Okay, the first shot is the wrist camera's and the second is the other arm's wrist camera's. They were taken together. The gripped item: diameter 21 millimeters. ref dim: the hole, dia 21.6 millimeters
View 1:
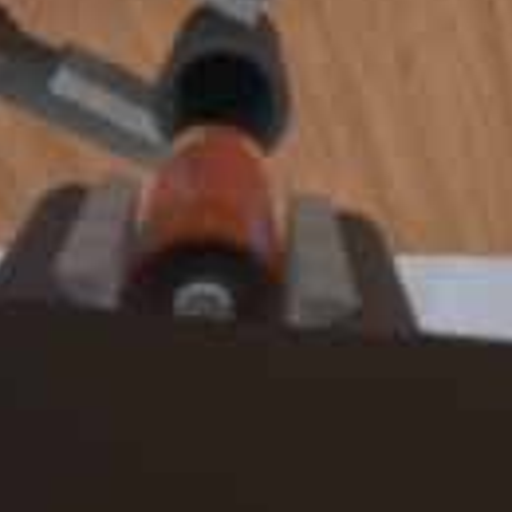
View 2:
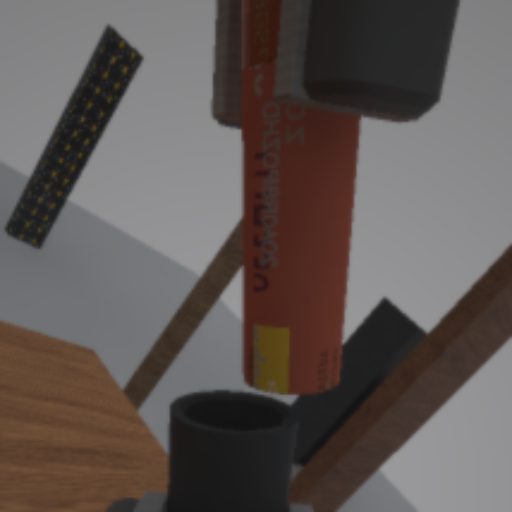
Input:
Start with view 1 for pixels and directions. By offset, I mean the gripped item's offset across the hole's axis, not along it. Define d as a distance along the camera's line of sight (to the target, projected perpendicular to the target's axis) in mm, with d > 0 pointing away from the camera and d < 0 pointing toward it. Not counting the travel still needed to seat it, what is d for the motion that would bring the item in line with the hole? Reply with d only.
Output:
-13
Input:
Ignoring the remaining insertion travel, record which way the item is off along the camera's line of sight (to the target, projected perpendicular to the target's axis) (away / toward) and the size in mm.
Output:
Away, 13 mm
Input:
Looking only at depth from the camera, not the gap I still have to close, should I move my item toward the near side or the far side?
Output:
Toward the near side.
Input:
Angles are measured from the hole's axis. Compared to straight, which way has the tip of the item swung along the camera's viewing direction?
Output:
Away from the camera
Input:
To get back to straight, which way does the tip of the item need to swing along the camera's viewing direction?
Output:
Toward the camera
